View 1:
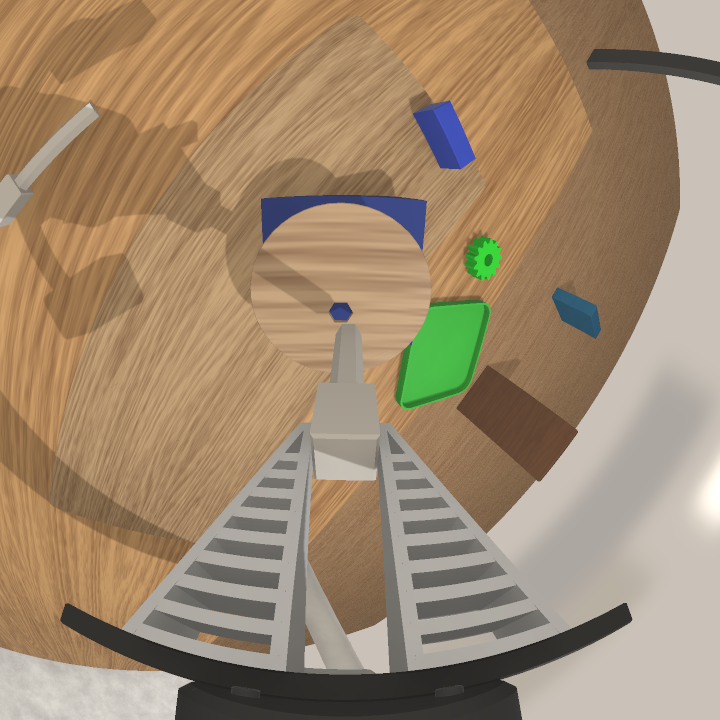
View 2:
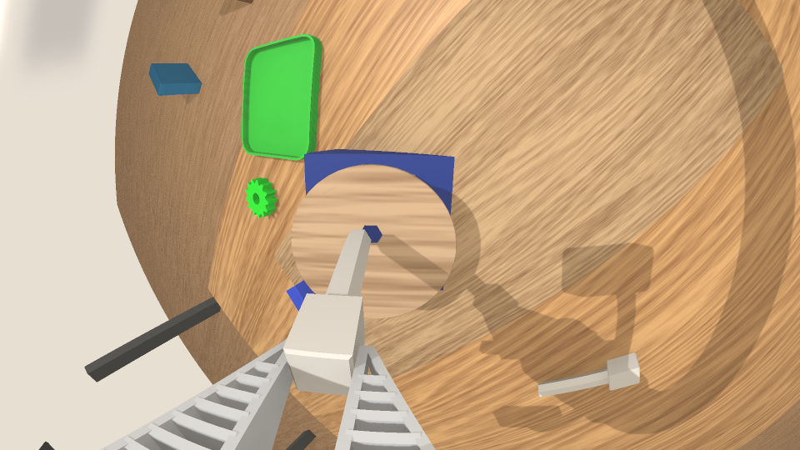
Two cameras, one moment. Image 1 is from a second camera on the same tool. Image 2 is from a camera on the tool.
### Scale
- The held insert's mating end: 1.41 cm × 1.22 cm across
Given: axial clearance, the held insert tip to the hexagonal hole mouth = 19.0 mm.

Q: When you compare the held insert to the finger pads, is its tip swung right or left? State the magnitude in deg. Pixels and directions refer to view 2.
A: 1° left
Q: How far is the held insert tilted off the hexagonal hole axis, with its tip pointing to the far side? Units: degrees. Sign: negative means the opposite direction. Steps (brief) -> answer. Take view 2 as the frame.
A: If it were straight, the held insert would be seen about 23° from end-on
It's seen about 26° from end-on
Its back end leans 26 - 23 = 3° to the far side, so its tip points to the near side
Answer: -3
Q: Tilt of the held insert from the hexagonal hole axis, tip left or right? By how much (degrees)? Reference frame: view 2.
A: 2° left
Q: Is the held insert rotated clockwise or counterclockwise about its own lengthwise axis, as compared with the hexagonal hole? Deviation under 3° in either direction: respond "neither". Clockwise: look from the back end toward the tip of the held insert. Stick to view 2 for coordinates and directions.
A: neither
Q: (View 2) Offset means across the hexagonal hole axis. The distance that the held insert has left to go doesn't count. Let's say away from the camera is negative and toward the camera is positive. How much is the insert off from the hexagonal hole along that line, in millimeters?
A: +3.1 mm
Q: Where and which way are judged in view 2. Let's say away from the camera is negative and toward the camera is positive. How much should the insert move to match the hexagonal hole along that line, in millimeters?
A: -3.1 mm
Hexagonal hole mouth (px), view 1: (340, 312)
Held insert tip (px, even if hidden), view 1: (348, 334)
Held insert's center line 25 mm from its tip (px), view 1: (347, 354)
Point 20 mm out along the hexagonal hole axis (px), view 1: (339, 327)
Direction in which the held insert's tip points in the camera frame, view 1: [-0.02, -0.47, 0.88]
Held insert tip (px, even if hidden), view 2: (358, 239)
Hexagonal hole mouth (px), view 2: (370, 235)
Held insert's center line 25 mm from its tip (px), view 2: (352, 261)
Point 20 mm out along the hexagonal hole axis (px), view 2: (367, 248)
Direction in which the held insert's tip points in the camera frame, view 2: [0.00, -0.38, 0.92]
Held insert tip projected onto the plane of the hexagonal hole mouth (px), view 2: (362, 227)
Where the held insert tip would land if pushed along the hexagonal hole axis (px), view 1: (348, 320)
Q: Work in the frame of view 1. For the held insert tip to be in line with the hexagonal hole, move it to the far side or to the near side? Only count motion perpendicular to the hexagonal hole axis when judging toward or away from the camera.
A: Near side
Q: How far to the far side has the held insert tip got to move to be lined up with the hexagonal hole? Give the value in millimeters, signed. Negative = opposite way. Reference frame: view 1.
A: -4.6
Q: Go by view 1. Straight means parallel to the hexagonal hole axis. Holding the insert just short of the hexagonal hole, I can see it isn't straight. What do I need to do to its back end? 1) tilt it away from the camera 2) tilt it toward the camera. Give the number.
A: 1
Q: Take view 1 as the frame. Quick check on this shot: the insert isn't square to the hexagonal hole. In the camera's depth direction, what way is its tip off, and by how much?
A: Away from the camera, 3°
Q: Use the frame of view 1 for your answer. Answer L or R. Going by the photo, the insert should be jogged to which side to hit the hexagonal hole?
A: L
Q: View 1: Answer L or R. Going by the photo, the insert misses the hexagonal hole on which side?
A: R
